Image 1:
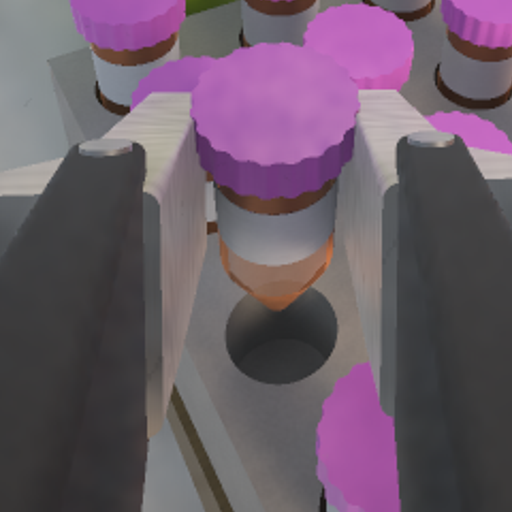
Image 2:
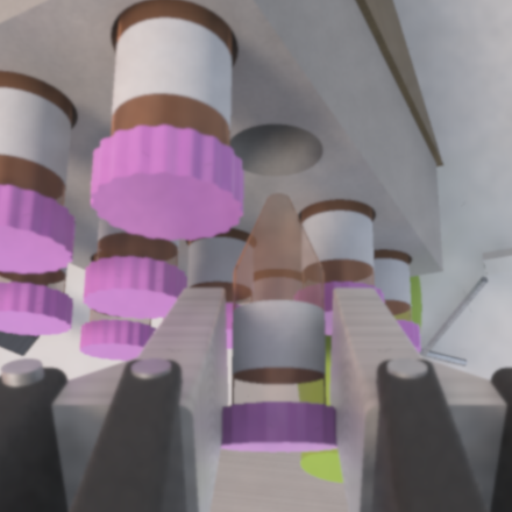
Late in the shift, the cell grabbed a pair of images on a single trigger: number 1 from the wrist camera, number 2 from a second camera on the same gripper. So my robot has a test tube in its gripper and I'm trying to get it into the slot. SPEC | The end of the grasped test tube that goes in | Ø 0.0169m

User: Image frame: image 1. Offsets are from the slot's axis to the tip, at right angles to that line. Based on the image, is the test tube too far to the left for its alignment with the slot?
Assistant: Yes

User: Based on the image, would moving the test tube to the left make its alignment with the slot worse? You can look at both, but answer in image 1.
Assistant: Yes

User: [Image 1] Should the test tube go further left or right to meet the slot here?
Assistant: right
